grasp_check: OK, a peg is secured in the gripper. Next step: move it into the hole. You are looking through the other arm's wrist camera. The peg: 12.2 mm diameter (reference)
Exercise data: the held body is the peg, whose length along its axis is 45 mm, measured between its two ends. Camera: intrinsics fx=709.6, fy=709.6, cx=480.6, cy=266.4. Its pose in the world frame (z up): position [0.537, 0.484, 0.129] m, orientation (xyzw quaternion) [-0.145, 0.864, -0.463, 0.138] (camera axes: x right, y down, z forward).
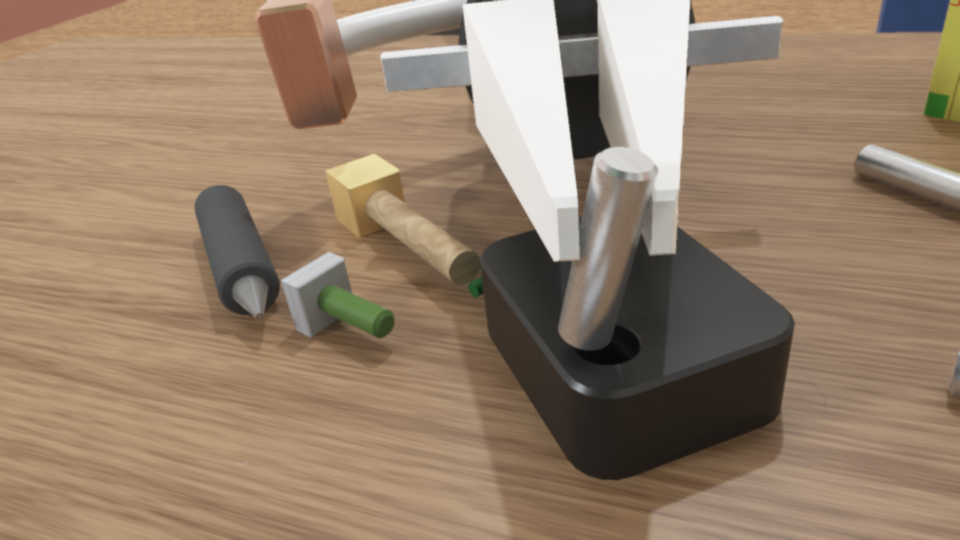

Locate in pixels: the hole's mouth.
(607, 342)
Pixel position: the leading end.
(583, 334)
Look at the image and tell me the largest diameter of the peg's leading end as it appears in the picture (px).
45
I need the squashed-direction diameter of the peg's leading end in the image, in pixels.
29
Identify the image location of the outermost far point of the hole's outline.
(606, 323)
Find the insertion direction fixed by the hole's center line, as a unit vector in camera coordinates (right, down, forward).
[0.10, 0.84, 0.53]
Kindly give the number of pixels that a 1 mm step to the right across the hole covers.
4.5
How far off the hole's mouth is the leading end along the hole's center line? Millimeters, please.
3 mm
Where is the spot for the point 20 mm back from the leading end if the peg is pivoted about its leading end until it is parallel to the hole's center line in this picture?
(581, 260)
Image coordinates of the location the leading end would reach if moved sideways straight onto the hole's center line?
(606, 333)
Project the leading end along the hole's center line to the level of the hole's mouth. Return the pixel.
(584, 344)
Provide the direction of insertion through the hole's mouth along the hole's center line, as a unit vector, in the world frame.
[0.00, 0.00, -1.00]
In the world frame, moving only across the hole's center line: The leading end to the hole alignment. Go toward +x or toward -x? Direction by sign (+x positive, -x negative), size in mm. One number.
-5
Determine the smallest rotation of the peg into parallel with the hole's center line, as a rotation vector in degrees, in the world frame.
[0, 12, 0]
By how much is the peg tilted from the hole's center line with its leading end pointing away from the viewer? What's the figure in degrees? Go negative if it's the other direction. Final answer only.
+3.1
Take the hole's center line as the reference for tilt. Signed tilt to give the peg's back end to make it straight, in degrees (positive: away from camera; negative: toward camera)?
+3.1°
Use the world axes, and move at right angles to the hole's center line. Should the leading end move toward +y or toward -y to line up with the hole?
-y
